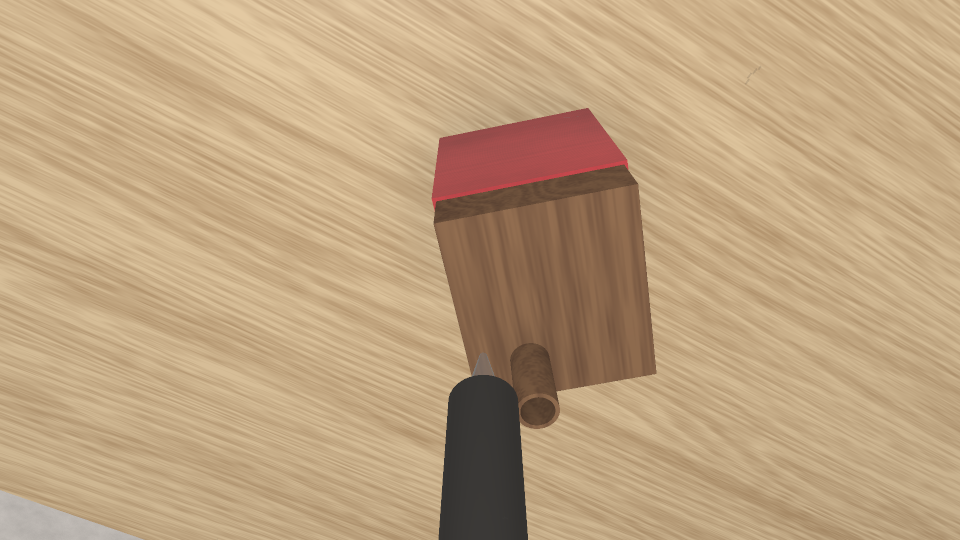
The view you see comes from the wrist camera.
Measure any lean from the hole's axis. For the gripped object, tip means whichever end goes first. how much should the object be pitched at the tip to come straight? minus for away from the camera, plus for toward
-2°

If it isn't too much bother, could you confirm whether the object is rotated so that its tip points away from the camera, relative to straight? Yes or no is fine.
No

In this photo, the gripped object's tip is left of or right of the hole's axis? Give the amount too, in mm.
13.2 mm left

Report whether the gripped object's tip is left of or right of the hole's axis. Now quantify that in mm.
13.2 mm left

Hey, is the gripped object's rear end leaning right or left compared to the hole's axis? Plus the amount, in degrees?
2 deg left

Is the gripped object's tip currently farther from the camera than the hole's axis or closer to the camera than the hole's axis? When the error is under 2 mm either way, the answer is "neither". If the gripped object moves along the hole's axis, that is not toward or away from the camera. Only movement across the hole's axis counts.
Closer
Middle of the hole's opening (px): [537, 411]
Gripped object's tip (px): [483, 355]
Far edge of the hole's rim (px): [539, 425]
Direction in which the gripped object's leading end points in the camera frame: [0.00, -0.48, 0.88]
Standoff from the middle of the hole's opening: 3.8 mm
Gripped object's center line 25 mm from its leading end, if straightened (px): [485, 416]
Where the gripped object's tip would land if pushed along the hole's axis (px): [482, 347]
